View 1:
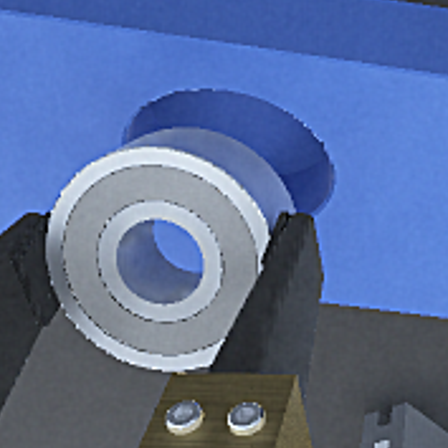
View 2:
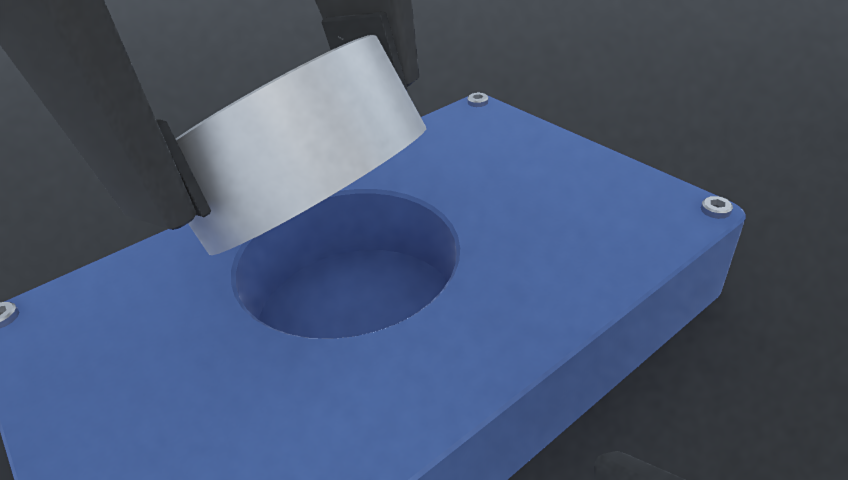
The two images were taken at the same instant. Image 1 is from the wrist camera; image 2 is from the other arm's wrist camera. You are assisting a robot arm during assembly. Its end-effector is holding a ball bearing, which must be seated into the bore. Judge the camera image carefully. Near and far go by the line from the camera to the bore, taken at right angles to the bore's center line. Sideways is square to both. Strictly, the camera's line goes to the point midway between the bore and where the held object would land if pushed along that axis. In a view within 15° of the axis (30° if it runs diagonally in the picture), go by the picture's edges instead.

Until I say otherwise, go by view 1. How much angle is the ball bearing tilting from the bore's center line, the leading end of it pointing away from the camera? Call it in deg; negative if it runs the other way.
31
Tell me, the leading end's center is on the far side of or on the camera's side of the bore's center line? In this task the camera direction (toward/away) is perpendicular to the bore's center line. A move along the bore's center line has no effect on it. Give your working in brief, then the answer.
View 1: leading end at x=193, y=233, bore at x=229, y=167
View 2: leading end at x=319, y=188, bore at x=346, y=253
Let g be the gap along the axis, d the offset away from view 1's camera, and s the offset to the right in view 1
s ≈ -3.1 mm
In view 1 it looks 15.1 mm out along the axis: 0.76 g + 0.65 d + 0.01 s = 15.1
In view 2 it looks 12.5 mm out along the axis: 0.78 g - 0.61 d + 0.15 s = 12.5
Solving: g = 18.2 mm, d = 2.0 mm
Answer: Far side
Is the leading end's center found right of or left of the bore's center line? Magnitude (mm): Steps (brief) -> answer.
Leading end at x=193, y=233, bore at x=229, y=167
Gap along the axis ≈ 18.2 mm
Pushed straight in, it lands at x=213, y=168
Its miss has a component of 14.7 px left
Scale that way ≈ 4.68 px/mm
Offset = 14.7 / 4.68 = 3.1 mm
Answer: 3.1 mm left
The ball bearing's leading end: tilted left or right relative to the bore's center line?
Right
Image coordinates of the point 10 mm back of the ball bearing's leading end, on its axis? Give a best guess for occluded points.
x=175, y=248
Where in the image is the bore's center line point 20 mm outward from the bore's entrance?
x=208, y=238
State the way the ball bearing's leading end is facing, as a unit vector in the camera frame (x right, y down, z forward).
[0.07, -0.23, 0.97]
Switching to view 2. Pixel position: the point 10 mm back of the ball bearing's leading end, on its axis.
x=289, y=139
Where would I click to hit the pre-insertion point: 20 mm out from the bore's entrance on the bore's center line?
x=330, y=169
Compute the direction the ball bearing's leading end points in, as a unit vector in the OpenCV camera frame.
[0.48, 0.84, 0.24]
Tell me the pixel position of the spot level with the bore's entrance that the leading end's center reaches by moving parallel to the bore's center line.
x=334, y=263
